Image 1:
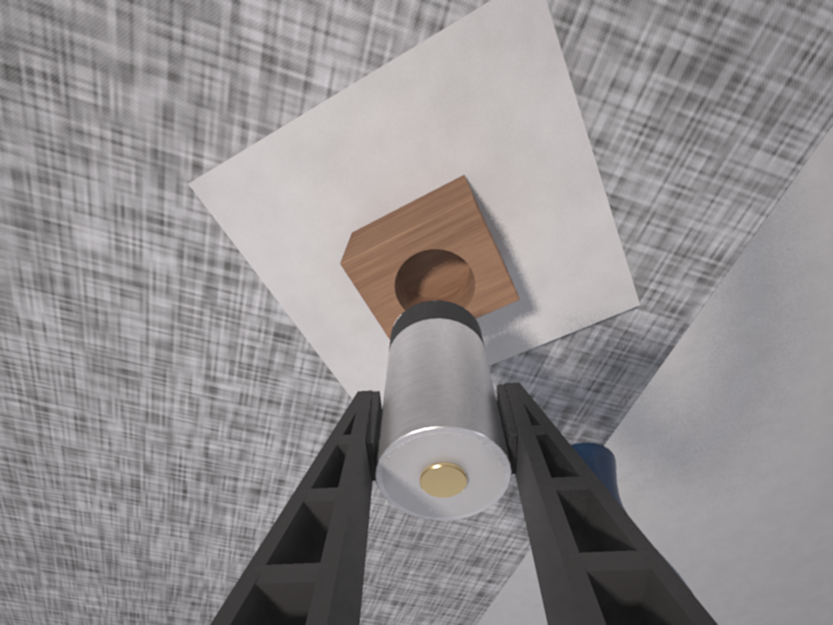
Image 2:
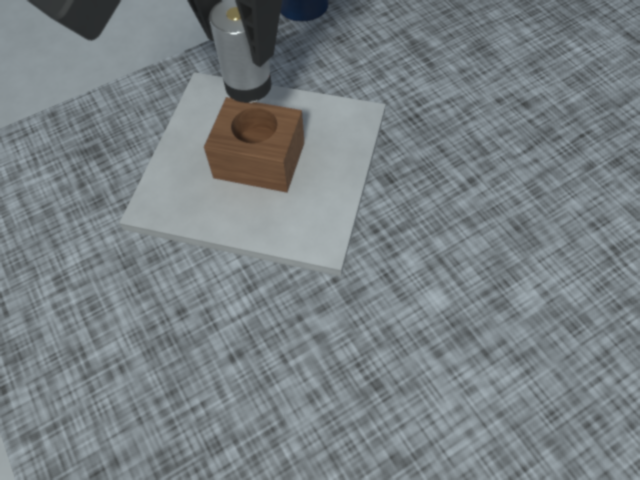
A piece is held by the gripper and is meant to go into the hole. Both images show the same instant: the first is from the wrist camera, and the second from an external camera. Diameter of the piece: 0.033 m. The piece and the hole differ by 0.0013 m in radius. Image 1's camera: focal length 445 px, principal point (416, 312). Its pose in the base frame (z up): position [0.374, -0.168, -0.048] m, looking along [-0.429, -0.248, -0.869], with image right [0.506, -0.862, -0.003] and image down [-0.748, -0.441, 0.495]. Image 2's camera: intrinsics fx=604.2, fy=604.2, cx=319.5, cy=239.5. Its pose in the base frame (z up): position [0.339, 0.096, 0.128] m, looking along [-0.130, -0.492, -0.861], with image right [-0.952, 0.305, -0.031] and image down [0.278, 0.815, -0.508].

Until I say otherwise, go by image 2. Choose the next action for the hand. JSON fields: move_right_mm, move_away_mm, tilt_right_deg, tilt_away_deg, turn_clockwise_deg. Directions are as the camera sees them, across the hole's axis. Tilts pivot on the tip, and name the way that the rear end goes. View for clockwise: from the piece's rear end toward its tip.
{"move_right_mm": -1.1, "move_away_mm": 0.3, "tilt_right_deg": 0, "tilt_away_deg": 0, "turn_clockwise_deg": 0}
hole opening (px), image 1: (434, 286)
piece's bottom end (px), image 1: (435, 339)
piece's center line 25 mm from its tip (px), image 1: (438, 383)
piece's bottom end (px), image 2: (248, 85)
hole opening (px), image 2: (254, 125)
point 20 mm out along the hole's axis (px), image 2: (250, 107)
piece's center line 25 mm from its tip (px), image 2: (243, 58)
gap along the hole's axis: 41.6 mm
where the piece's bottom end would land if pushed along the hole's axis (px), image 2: (255, 125)
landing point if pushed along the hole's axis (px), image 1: (432, 288)
